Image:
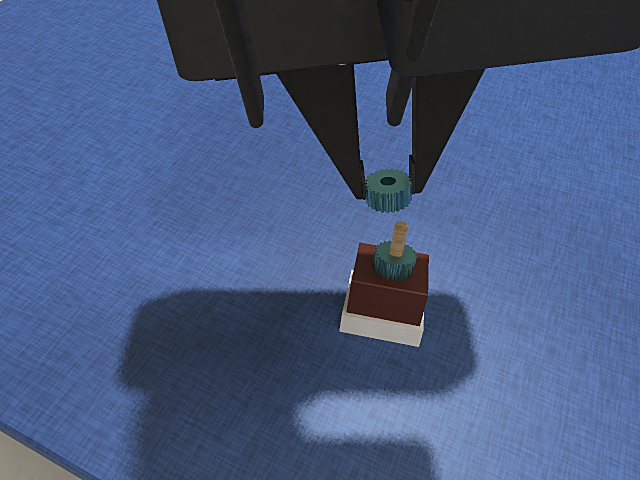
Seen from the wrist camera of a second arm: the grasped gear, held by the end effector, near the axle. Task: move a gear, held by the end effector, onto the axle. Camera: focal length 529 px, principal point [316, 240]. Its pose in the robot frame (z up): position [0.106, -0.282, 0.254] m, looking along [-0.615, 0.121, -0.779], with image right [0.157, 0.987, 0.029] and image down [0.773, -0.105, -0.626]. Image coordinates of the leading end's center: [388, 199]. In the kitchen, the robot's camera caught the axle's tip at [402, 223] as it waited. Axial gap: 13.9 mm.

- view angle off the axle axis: 58°
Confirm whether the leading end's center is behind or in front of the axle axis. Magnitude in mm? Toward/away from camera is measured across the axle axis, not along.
3.4 mm in front
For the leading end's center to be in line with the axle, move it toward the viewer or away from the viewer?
away
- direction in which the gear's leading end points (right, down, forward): [0.11, 0.76, 0.64]
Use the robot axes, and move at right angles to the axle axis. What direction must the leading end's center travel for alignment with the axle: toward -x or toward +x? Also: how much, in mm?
0.4 mm +x
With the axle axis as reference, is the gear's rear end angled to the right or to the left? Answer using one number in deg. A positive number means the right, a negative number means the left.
-10
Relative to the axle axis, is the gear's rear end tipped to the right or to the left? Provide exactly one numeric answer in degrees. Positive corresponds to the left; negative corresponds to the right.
10
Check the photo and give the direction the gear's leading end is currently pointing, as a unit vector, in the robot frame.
[0.22, 0.11, -0.97]
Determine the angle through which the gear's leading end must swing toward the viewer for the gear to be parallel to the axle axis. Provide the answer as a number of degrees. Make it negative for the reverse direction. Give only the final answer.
7
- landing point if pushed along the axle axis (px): [384, 223]
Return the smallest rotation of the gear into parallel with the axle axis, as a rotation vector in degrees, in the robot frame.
[-12, -3, -3]
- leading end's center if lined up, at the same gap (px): [407, 199]
